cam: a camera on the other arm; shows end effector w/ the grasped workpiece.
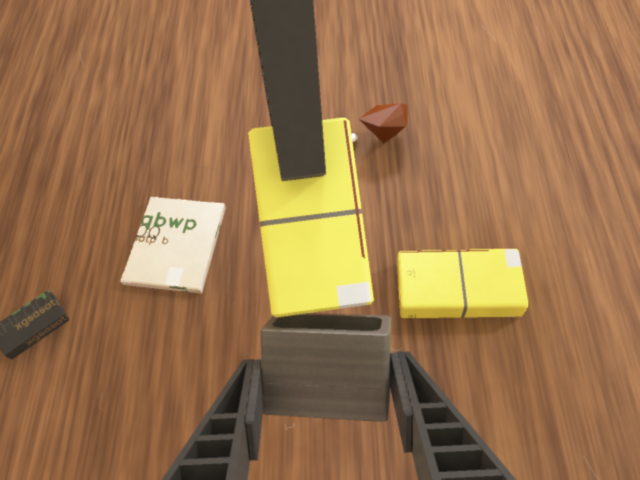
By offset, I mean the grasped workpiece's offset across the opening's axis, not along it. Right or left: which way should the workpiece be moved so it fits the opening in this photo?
right
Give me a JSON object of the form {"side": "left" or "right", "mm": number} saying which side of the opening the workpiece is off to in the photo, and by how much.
{"side": "left", "mm": 1.6}
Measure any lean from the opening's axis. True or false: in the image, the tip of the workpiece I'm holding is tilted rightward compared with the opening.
True
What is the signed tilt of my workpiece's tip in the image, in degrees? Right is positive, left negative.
7.2°
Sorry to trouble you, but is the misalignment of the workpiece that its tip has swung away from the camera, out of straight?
No
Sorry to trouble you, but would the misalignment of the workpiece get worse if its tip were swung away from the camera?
No
